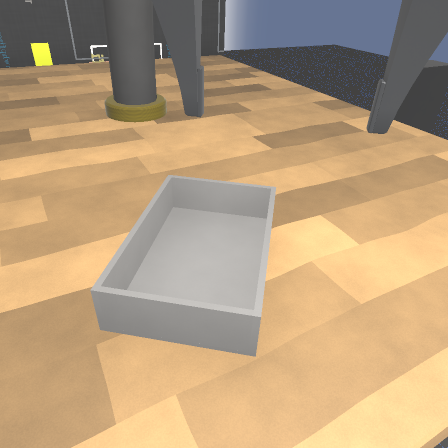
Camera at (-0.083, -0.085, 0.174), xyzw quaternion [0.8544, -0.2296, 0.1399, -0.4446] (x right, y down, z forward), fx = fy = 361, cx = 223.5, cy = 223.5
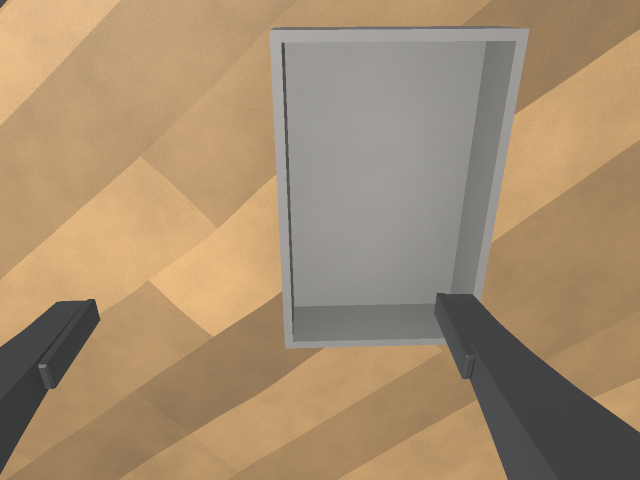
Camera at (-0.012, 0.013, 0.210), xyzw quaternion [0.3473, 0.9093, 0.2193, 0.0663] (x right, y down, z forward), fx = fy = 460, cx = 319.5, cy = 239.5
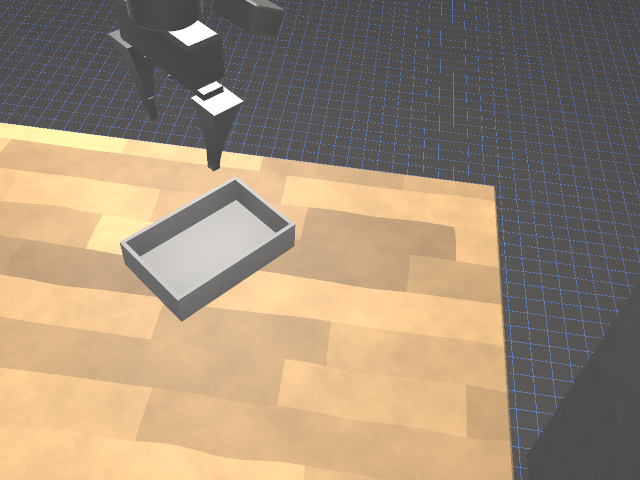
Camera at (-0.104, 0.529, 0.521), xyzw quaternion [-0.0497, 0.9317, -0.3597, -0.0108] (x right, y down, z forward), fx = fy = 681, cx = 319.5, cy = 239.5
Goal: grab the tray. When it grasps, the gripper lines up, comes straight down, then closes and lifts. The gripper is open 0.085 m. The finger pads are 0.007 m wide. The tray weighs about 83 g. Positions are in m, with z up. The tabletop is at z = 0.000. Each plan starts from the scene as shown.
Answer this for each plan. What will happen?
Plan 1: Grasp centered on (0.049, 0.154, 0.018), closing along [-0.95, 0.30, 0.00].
It slips out as the fingers close.
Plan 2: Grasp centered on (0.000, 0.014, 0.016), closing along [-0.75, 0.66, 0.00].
A finger hits the tray on the way in.
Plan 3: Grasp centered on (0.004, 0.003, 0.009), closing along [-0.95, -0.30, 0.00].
The fingers miss it, and close on air.
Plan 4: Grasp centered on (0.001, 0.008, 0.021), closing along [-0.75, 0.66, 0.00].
A finger hits the tray on the way in.
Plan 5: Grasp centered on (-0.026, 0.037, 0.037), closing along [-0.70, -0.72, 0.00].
The fingers miss it, and close on air.
